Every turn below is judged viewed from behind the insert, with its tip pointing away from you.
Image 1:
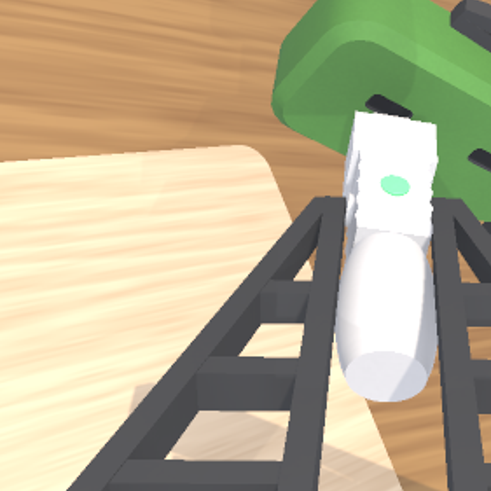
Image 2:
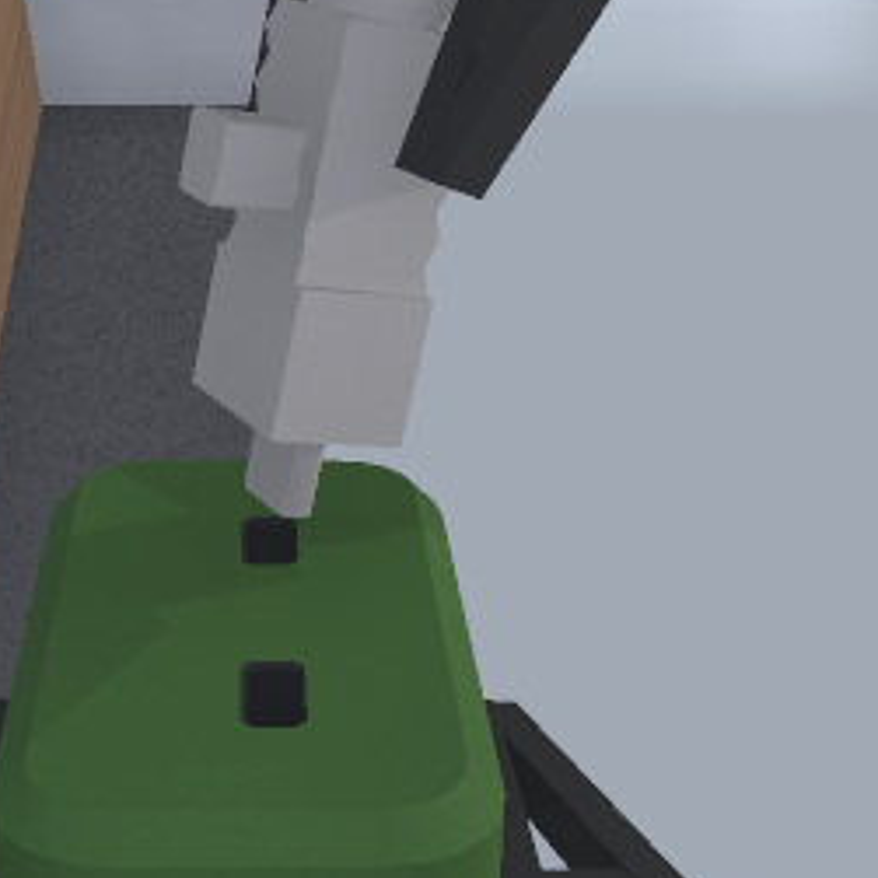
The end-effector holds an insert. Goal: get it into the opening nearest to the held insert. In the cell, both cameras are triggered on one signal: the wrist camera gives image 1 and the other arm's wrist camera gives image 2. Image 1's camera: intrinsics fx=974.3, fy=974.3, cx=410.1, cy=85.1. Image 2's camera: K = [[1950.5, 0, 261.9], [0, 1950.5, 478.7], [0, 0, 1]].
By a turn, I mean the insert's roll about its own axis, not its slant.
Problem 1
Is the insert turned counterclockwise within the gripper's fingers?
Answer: no
